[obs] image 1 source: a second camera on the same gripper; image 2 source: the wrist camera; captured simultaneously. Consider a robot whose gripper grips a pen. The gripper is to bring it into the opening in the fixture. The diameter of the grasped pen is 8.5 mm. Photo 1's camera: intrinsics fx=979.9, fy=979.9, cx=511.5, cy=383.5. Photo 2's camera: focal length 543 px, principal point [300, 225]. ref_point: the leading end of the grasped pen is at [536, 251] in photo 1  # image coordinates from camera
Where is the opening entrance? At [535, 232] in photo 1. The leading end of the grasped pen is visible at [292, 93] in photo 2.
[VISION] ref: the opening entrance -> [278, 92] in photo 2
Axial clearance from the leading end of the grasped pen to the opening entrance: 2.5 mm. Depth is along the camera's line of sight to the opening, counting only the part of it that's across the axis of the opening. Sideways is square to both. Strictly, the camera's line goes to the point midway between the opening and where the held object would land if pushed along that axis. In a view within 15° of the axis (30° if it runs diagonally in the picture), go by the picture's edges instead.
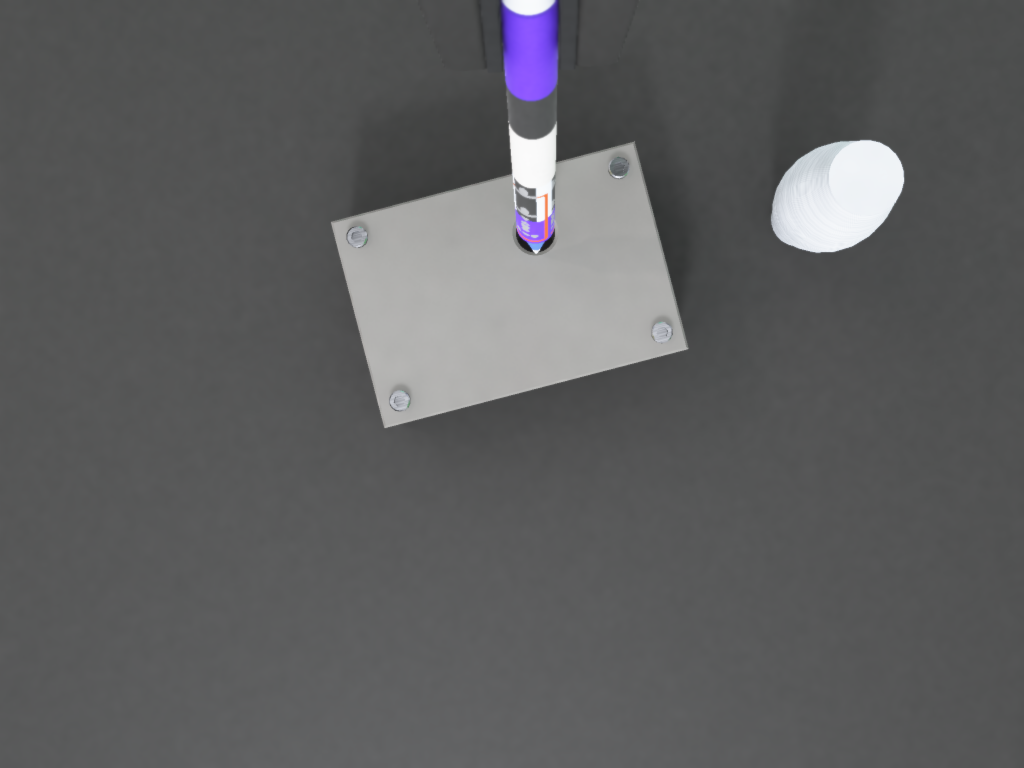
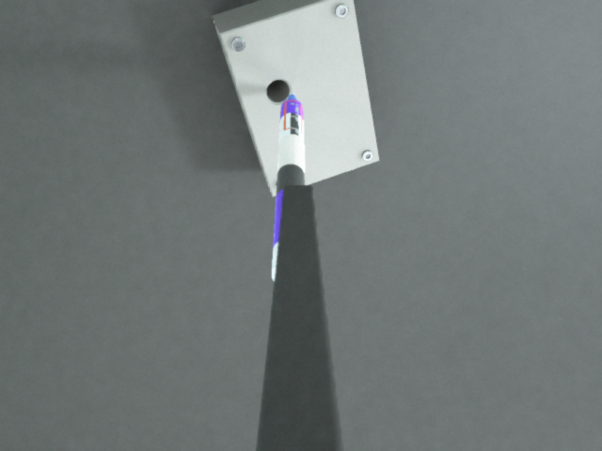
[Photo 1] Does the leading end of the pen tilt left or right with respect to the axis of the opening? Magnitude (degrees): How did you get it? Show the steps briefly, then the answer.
Leading end at [536, 251]
50 mm back along its center line: [533, 155]
If it were straight, that would be at [538, 216]
The difference has a component of 4.5 px left
At about 5.24 px/mm, that's 4.5 / 5.24 = 0.9 mm
Its tail end leans asin(0.9 / 50) = 1° that way, so its leading end points right
Answer: 1 degree right
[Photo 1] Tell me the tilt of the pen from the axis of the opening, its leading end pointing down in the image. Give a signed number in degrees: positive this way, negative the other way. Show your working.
Leading end at [536, 251]
50 mm back along its center line: [533, 155]
If it were straight, that would be at [538, 216]
The difference has a component of 62.5 px up in the image
At about 5.24 px/mm, that's 62.5 / 5.24 = 11.9 mm
Its tail end leans asin(11.9 / 50) = 14° that way, so its leading end points down in the image
Answer: 14
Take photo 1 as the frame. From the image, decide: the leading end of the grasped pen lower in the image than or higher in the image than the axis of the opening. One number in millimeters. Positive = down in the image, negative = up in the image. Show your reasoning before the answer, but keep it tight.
Leading end at [536, 251], opening at [535, 232]
Gap along the axis ≈ 2.5 mm
Pushed straight in, it lands at [536, 253]
Its miss has a component of 20.7 px down in the image
Scale that way ≈ 4.11 px/mm
Offset = 20.7 / 4.11 = 5.0 mm
Answer: 5.0
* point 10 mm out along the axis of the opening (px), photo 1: [535, 225]
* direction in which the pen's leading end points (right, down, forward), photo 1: [0.03, 0.24, 0.97]
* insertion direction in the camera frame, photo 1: [0.02, 0.00, 1.00]
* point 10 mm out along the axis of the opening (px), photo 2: [284, 101]
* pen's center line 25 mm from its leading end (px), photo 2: [291, 120]
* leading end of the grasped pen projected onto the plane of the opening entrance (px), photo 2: [290, 90]
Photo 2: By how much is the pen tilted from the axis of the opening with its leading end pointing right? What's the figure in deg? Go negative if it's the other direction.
12
